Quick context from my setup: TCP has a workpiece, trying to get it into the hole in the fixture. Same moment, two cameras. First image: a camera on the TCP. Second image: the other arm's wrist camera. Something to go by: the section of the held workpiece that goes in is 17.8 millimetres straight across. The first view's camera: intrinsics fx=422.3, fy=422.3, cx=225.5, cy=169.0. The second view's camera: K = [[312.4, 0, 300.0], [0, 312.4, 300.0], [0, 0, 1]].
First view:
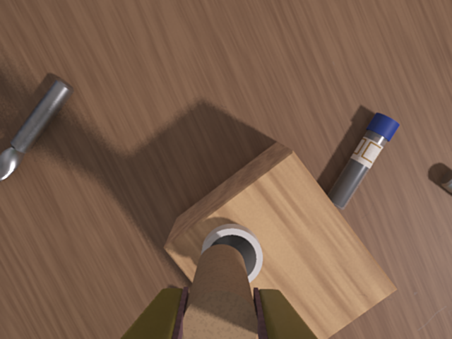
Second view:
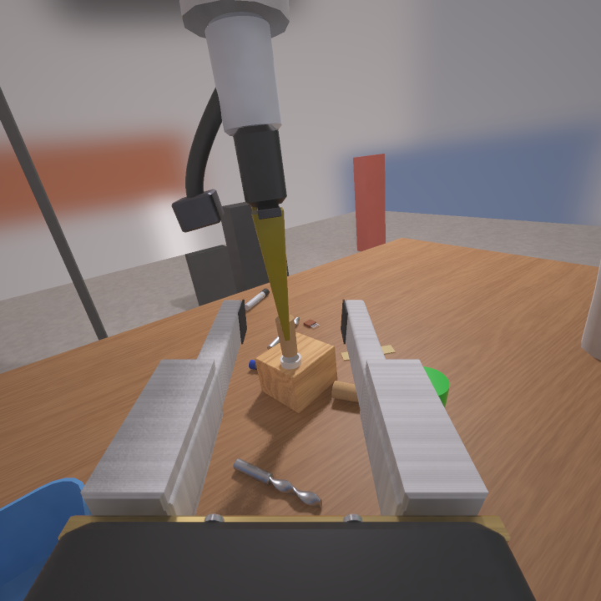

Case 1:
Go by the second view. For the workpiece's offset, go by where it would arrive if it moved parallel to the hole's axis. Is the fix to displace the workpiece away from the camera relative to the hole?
Yes
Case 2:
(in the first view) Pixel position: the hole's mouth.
(231, 258)
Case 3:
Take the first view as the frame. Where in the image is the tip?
(221, 267)
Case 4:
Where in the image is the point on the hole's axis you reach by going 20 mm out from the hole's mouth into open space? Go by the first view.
(232, 280)
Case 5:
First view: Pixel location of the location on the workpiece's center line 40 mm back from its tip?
(220, 325)
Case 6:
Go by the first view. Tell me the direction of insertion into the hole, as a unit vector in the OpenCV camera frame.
[-0.01, -0.13, 0.99]
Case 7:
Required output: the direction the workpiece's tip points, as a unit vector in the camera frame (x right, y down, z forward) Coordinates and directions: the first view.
[-0.01, -0.13, 0.99]
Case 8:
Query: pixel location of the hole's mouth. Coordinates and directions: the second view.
(290, 357)
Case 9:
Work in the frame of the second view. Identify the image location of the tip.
(290, 353)
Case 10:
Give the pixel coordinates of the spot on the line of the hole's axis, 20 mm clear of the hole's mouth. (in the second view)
(288, 341)
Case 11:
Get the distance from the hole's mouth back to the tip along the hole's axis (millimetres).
8.6 mm
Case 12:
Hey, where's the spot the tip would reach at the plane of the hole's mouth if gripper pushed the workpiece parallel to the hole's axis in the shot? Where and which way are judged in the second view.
(291, 359)
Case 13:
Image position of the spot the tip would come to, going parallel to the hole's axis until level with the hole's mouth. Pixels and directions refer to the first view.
(221, 258)
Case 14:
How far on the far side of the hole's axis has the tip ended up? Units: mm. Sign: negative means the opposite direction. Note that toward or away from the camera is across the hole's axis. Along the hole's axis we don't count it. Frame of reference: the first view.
-0.1
